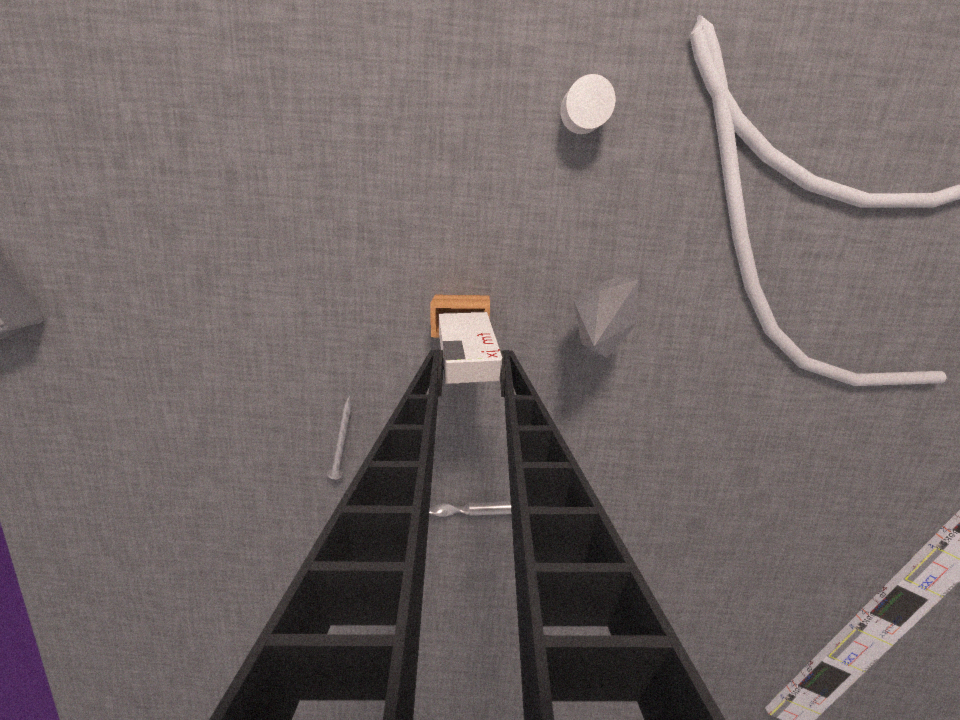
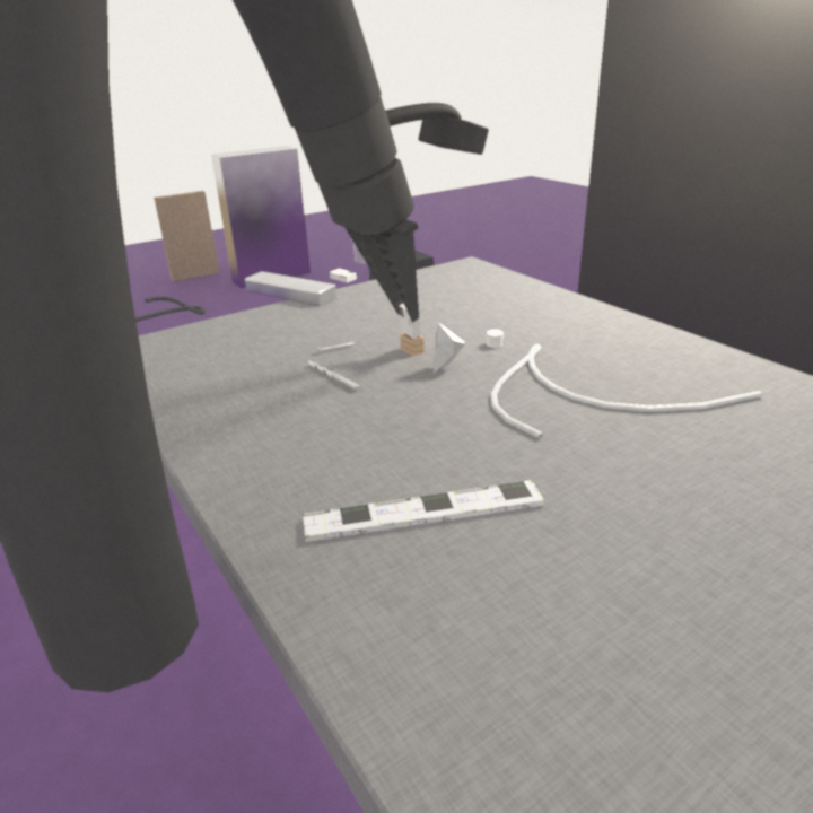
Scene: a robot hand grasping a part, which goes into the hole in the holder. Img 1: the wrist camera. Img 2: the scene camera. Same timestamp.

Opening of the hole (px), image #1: (460,320)
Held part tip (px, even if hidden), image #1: (462,322)
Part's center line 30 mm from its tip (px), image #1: (472,365)
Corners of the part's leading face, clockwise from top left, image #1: (440,314), (485,312), (484,331), (440,332)
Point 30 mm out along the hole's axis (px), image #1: (455,342)
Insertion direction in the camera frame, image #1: [0.02, -0.31, 0.95]
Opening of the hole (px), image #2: (411,335)
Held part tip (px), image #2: (412,333)
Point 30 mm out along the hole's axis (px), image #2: (410,307)
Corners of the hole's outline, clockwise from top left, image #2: (402,334), (409,331), (421,337), (413,339)
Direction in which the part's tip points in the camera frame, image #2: [0.13, 0.71, 0.70]
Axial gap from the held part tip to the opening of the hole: 2.3 mm
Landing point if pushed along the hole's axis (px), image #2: (412,336)
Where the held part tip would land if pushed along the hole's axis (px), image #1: (463,321)
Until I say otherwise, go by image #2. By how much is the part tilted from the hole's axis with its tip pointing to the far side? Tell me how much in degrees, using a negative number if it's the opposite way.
15.2
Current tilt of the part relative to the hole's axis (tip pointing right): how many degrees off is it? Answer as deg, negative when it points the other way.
5.7
